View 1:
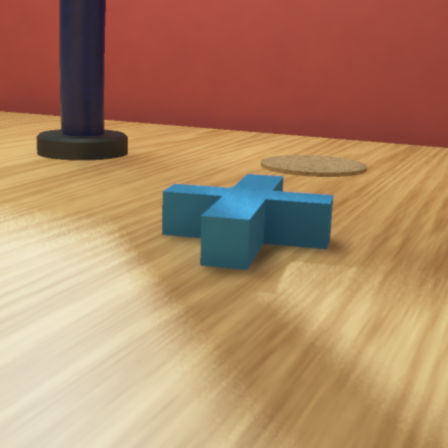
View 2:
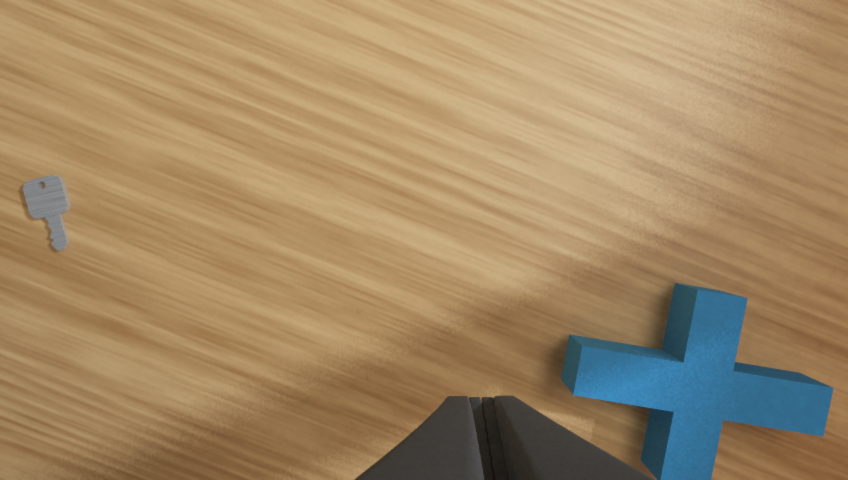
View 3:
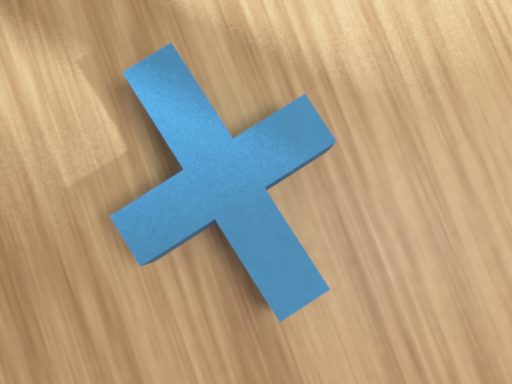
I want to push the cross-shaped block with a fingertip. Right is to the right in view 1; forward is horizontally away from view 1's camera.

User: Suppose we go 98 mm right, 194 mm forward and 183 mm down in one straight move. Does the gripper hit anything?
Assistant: No
